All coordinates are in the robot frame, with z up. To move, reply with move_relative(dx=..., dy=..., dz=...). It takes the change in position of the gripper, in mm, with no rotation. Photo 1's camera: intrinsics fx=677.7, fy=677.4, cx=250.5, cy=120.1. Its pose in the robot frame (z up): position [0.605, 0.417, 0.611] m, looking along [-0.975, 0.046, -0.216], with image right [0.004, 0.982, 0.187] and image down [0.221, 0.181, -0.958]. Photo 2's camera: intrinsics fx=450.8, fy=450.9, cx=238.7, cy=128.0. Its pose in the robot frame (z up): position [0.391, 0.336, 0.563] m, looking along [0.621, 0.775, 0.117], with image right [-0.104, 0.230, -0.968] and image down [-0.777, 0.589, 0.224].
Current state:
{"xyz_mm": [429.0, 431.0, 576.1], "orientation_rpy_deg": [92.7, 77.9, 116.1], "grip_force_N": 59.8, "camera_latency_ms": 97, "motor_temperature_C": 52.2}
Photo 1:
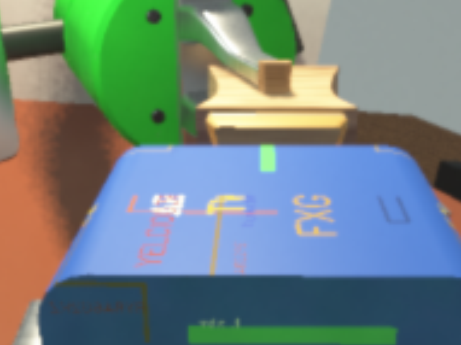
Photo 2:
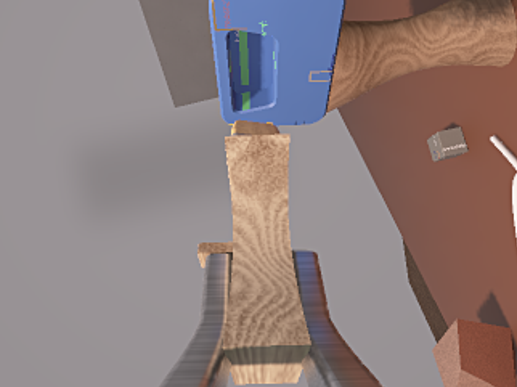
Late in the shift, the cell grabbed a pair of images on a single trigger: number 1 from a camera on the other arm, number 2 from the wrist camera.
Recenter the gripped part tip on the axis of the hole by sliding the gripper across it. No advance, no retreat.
move_relative(dx=0.0, dy=0.0, dz=0.0)
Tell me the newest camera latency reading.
97 ms
